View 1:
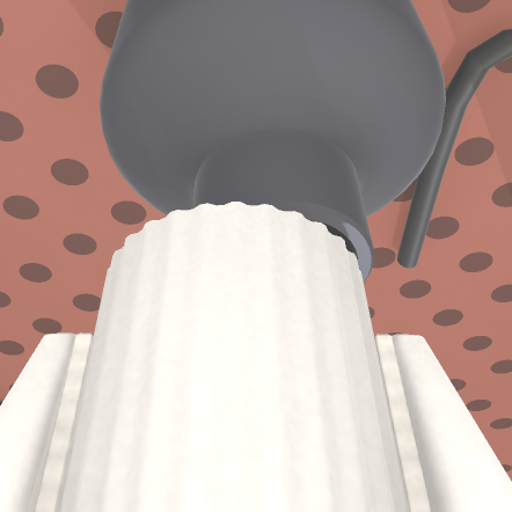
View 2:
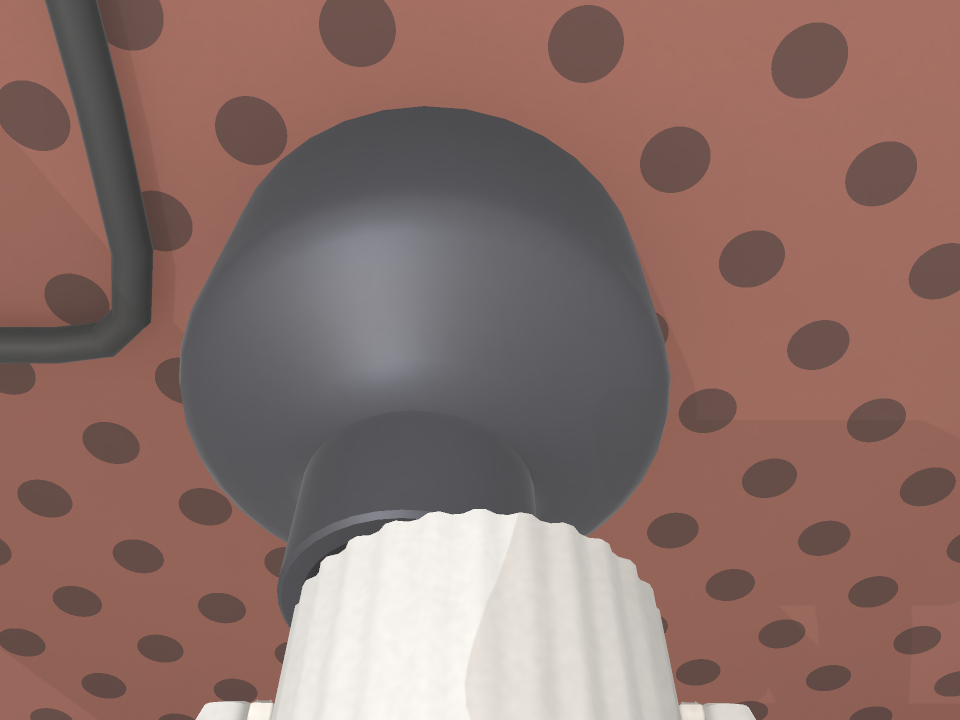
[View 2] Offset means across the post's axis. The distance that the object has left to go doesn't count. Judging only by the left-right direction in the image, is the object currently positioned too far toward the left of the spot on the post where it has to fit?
No
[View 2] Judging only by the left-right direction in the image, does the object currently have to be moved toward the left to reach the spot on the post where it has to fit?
Yes
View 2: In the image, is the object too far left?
No
